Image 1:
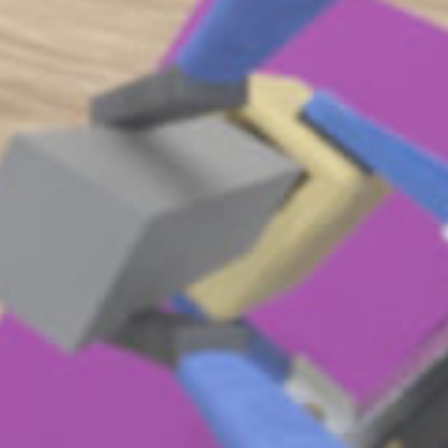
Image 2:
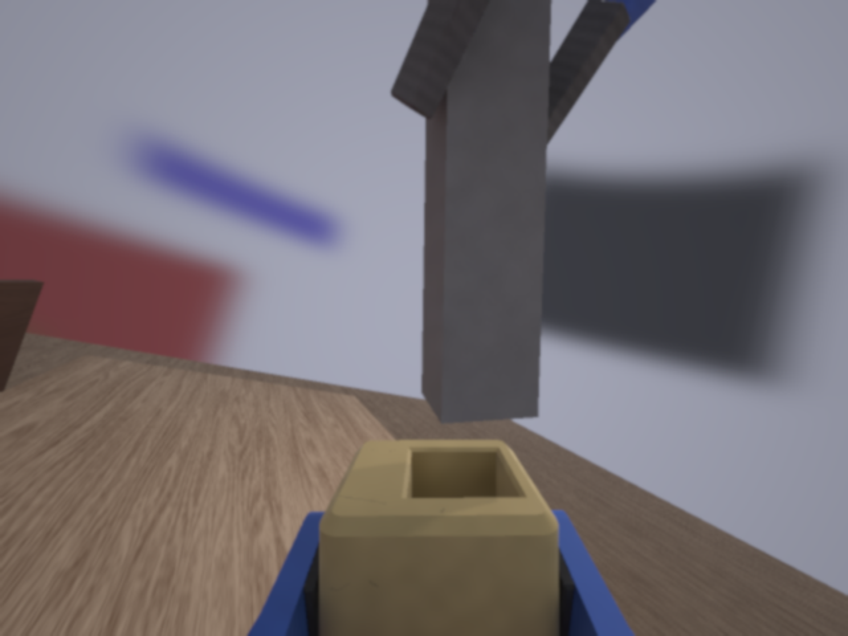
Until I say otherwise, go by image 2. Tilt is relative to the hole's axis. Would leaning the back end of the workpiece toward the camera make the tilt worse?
Yes
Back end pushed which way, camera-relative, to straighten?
Away from the camera.
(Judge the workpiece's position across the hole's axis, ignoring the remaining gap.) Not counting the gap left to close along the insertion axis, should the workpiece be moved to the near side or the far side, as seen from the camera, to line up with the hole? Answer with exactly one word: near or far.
far
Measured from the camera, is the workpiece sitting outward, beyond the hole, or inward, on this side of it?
Inward
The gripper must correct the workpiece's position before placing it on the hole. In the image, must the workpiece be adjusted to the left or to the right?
To the left
